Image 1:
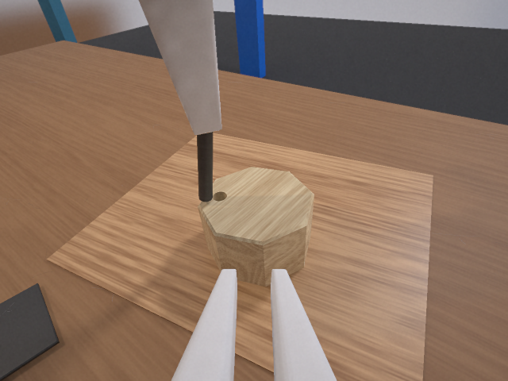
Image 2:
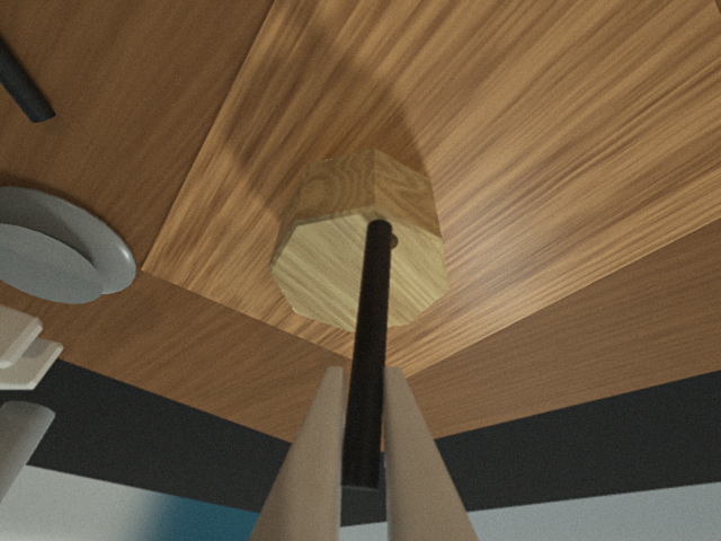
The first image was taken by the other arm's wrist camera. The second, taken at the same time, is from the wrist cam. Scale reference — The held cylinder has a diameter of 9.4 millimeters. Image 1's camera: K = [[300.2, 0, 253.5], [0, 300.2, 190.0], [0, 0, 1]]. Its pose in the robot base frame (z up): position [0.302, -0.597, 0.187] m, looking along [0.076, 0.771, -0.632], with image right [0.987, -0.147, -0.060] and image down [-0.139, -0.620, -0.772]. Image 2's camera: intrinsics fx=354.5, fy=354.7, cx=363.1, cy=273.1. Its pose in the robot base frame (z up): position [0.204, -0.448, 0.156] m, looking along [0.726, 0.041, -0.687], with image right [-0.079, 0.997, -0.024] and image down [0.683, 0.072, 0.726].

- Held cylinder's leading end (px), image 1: [205, 197]
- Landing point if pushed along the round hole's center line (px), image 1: [206, 201]
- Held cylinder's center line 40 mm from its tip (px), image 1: [205, 147]
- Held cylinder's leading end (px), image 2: [379, 228]
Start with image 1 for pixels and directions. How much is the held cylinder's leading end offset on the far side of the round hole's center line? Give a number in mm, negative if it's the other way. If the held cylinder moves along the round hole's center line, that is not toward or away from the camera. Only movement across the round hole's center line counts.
-2.5
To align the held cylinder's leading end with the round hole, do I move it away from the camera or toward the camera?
Away
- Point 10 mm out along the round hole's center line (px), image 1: [217, 185]
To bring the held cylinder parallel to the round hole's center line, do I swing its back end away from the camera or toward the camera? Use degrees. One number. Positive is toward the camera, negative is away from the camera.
-4
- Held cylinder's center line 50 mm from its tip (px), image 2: [368, 361]
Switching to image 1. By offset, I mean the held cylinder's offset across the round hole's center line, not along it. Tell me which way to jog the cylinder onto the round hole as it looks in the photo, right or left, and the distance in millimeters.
Right, 9.5 millimeters
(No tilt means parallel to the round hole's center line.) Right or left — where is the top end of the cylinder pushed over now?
It is pushed over to the right.
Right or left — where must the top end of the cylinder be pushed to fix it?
It must be pushed to the left.
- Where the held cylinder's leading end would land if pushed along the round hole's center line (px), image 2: [379, 222]
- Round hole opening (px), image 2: [385, 241]
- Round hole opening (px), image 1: [219, 196]
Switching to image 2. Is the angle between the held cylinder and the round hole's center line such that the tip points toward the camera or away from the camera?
Toward
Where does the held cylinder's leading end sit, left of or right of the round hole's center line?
Left
